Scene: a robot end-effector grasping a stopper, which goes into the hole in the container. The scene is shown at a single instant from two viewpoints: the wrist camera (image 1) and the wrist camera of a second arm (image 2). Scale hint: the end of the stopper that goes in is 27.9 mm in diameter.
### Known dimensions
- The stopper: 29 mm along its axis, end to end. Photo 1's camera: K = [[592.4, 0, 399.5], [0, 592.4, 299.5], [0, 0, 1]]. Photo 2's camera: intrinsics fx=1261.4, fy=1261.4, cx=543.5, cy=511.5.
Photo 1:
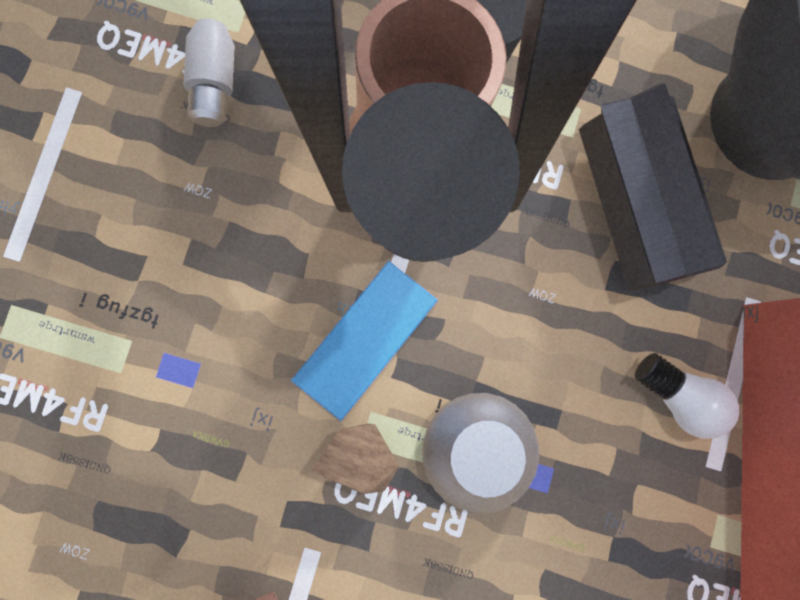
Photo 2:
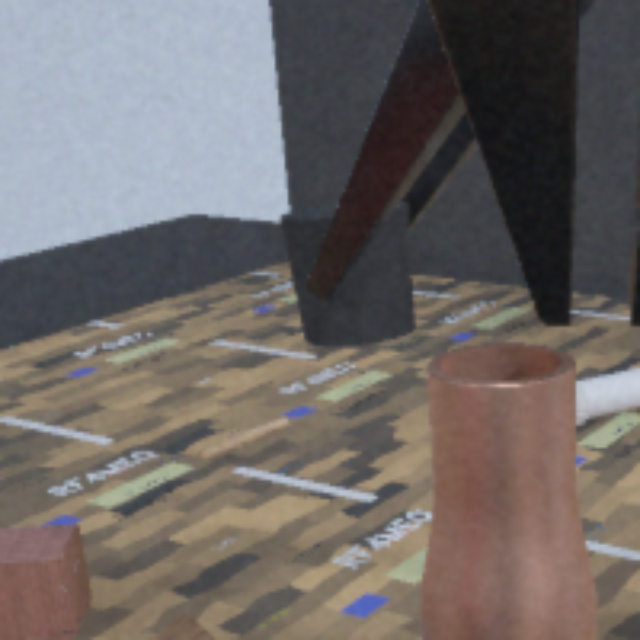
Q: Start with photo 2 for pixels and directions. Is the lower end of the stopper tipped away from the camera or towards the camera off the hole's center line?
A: Towards
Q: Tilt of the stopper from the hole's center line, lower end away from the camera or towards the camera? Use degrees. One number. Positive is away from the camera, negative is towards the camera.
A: -4.5
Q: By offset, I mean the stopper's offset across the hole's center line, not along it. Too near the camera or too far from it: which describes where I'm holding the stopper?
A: Too far from it.
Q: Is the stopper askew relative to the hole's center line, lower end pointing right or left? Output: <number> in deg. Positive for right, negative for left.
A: 3.6
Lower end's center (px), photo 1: (423, 200)
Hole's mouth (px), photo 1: (431, 55)
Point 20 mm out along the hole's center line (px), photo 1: (442, 4)
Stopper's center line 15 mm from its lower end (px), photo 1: (427, 187)
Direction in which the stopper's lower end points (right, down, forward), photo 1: [0.00, 0.00, 1.00]
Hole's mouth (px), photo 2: (501, 362)
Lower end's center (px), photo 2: (360, 334)
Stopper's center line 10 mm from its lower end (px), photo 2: (354, 292)
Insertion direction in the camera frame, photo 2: [0.02, 0.92, 0.40]
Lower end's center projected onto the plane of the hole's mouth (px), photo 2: (362, 353)
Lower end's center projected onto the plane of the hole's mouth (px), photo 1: (421, 206)
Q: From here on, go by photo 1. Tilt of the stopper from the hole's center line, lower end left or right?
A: Right
